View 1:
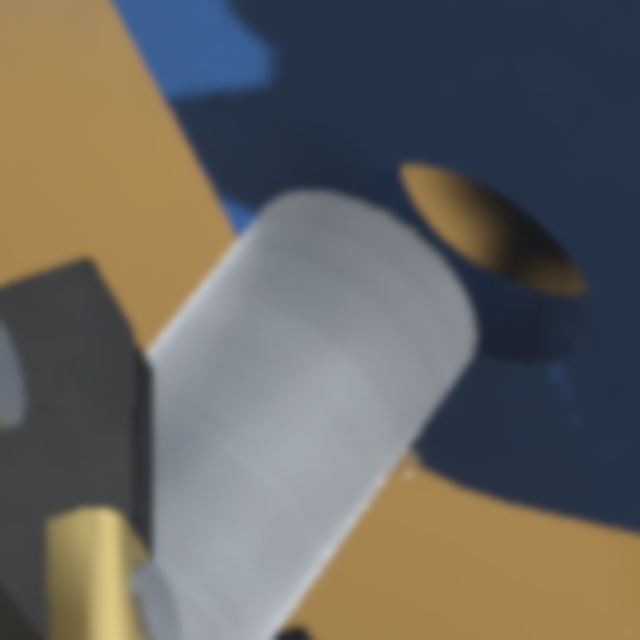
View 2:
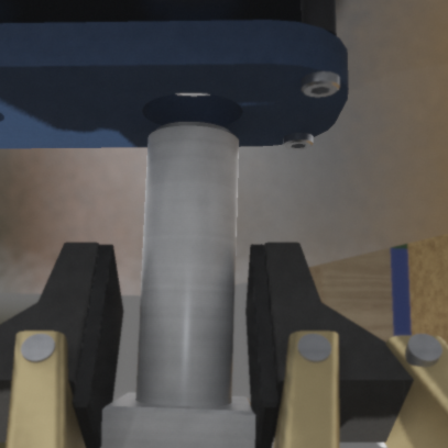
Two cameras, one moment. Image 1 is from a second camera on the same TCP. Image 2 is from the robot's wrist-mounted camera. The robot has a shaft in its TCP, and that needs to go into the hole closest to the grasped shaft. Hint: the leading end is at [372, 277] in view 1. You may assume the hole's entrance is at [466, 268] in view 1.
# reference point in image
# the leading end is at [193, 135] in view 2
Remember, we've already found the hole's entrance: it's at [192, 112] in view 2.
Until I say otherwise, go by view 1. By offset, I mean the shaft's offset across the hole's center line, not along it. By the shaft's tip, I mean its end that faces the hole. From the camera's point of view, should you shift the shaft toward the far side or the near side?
The near side

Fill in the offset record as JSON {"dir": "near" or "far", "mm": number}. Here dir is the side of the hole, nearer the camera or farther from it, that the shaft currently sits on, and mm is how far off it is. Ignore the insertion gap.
{"dir": "far", "mm": 4.0}

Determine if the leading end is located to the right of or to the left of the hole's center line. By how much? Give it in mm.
left, 4.5 mm

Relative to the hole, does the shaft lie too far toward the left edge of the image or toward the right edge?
It lies too far toward the left edge.
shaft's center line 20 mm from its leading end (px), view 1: [197, 507]
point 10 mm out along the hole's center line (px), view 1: [384, 386]
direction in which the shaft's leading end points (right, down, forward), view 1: [0.56, -0.72, 0.41]
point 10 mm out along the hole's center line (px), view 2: [192, 171]
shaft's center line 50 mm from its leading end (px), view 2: [182, 426]
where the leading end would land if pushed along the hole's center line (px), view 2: [193, 125]
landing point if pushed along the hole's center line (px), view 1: [387, 256]
